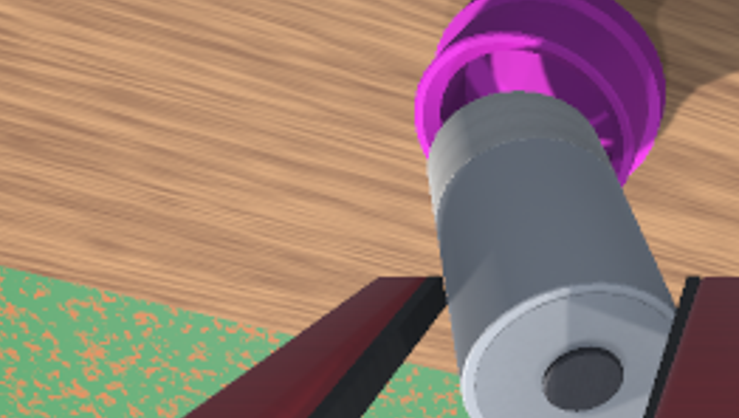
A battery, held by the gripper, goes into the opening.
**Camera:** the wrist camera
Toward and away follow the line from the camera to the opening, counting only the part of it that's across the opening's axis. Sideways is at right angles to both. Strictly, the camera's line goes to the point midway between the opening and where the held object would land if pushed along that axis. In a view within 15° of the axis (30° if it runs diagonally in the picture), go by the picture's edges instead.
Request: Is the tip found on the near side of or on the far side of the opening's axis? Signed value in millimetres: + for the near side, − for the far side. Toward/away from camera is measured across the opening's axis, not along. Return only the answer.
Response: -2
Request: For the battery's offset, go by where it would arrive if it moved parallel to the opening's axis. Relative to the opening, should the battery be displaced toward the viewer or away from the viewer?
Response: Toward the viewer
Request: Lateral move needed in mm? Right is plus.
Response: -2 mm
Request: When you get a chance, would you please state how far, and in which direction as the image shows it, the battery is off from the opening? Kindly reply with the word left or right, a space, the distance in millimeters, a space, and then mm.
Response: right 2 mm
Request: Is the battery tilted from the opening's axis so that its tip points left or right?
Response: Left
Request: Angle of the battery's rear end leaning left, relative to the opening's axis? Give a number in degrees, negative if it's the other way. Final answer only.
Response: -20
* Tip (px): [518, 167]
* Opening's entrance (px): [524, 137]
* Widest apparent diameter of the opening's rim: 183 px
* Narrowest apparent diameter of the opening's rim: 146 px
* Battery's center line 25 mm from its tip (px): [546, 256]
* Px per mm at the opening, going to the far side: 5.4
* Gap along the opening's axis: 5 mm
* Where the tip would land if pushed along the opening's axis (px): [527, 152]
